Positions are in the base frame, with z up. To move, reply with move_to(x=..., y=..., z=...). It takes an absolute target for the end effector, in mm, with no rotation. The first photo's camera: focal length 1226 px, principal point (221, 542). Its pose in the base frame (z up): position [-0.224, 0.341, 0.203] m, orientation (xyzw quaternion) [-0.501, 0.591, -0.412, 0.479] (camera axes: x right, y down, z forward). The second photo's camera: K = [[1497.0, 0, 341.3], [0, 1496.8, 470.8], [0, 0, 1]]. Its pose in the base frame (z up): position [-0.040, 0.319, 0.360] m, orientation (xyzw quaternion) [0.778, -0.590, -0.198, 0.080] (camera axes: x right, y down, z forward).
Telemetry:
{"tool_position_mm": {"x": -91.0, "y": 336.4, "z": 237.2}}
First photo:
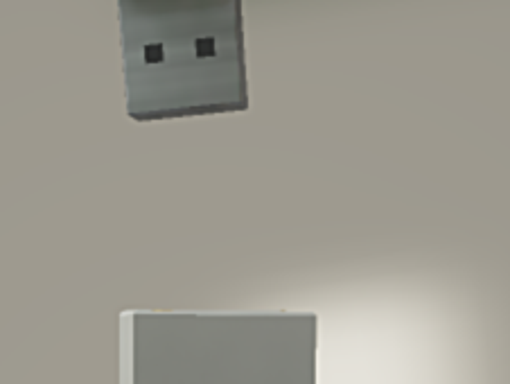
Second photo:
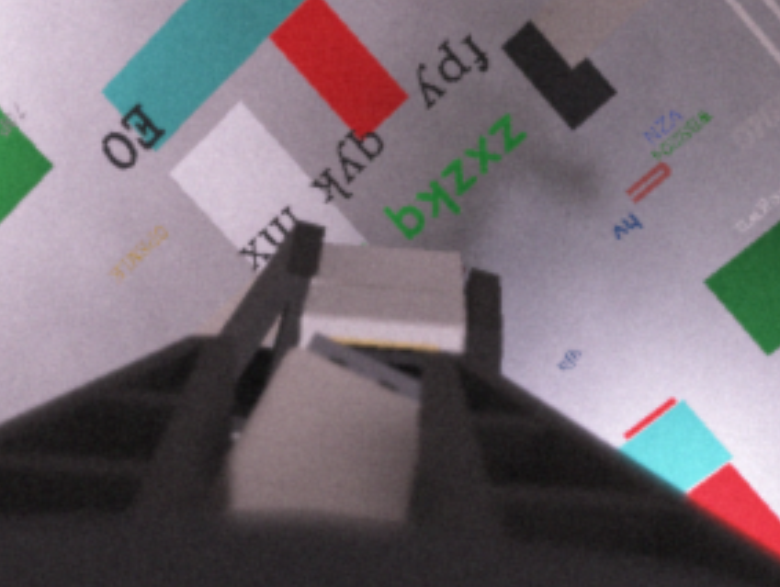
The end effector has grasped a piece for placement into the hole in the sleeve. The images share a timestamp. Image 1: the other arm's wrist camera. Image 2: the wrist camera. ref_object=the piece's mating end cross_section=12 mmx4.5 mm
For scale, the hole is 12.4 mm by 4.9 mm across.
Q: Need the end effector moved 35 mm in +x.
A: move_to(x=-56.0, y=336.4, z=237.2)
